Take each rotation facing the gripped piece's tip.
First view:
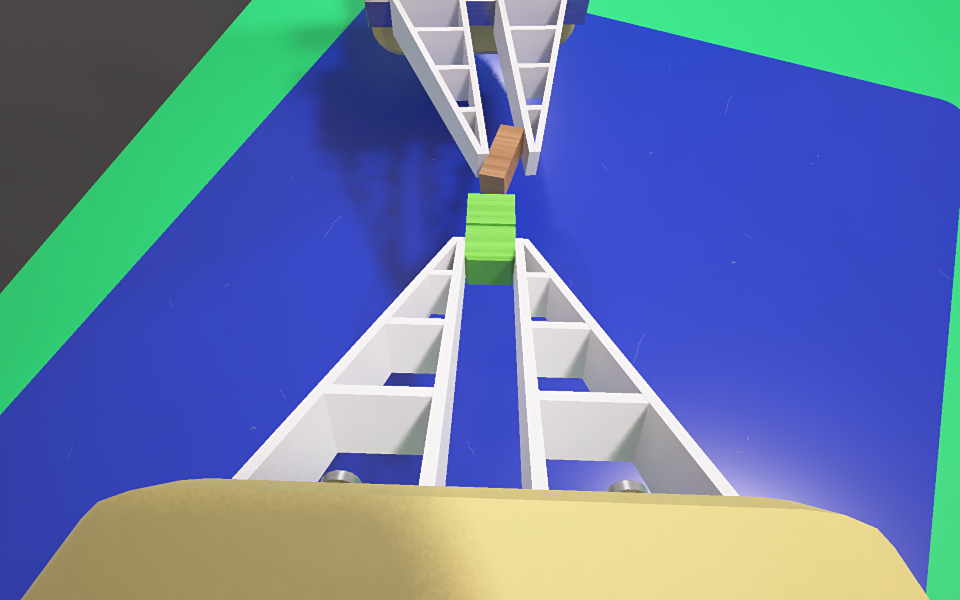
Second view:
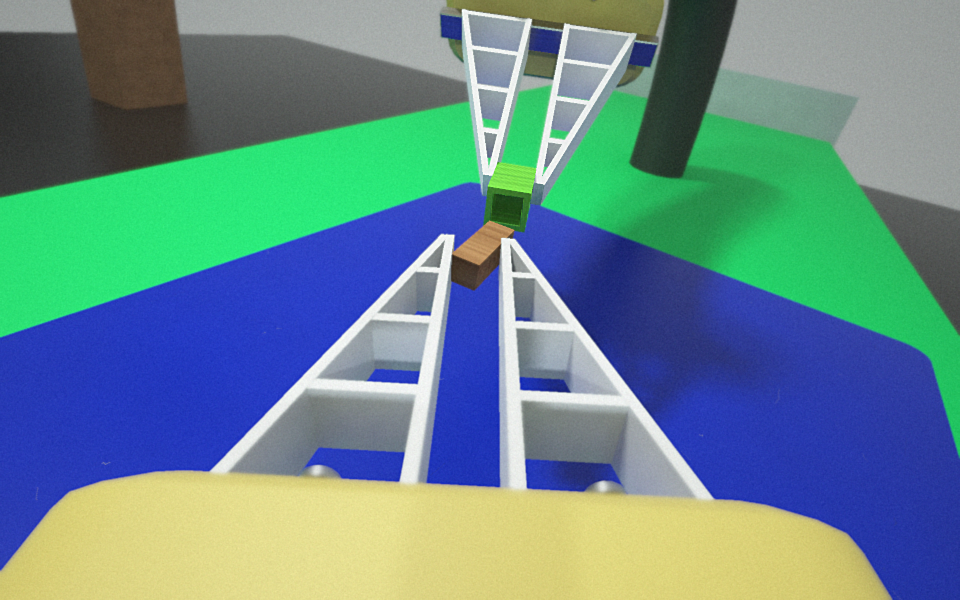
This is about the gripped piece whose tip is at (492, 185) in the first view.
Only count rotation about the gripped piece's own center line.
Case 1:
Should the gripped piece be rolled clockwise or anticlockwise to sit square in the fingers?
Clockwise

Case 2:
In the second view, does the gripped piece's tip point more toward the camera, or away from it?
Away

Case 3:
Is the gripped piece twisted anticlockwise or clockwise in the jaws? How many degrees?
Anticlockwise, 7 deg
